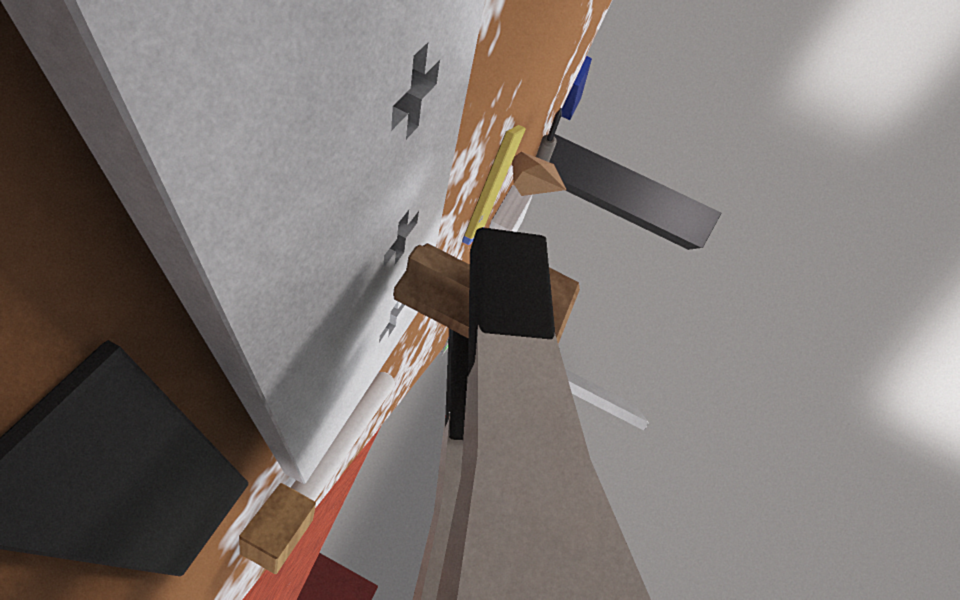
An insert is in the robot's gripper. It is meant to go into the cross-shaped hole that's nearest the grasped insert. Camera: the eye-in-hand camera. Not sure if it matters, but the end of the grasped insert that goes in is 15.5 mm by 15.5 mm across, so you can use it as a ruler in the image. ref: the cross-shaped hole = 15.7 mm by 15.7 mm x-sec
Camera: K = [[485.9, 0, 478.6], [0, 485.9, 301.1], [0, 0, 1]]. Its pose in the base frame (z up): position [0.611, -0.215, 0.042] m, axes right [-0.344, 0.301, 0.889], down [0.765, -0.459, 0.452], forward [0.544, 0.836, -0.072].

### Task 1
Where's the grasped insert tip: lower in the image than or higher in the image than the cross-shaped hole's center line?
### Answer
lower
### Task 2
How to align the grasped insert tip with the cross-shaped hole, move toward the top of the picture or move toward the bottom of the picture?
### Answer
up
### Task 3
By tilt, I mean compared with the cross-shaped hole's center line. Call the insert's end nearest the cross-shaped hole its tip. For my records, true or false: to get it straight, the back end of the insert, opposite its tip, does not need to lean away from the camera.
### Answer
True
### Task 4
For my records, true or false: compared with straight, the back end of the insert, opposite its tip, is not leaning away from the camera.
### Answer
False
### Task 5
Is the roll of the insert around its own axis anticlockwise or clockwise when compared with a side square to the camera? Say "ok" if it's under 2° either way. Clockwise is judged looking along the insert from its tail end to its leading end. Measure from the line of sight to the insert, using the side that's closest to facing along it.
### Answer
clockwise
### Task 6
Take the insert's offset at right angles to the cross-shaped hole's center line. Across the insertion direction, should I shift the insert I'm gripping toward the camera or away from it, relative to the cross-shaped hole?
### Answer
I should shift it toward the camera.
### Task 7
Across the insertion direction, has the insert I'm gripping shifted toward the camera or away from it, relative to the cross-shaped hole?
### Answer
It has shifted away from the camera.
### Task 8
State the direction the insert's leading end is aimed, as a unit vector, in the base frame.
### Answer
[-0.03, -0.03, -1.00]
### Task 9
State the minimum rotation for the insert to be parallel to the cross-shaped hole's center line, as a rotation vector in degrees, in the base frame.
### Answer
[2, -1, 0]
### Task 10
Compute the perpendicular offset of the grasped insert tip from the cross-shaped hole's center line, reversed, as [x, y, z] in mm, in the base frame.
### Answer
[-6.6, 0.1, 0.0]
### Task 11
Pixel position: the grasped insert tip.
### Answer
[408, 269]
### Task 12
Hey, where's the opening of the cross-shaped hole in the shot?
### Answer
[401, 238]
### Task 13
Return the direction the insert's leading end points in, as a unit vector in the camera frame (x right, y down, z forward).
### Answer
[-0.89, -0.46, 0.03]
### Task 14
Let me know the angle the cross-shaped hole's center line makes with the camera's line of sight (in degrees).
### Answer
75°
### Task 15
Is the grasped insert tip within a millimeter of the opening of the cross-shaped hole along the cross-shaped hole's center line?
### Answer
no
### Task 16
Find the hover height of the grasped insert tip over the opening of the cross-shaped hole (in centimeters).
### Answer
0.38 cm
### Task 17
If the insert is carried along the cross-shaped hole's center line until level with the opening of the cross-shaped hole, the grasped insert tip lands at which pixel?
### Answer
[394, 262]
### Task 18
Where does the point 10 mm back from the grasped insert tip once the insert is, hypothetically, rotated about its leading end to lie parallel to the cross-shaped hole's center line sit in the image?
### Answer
[446, 288]
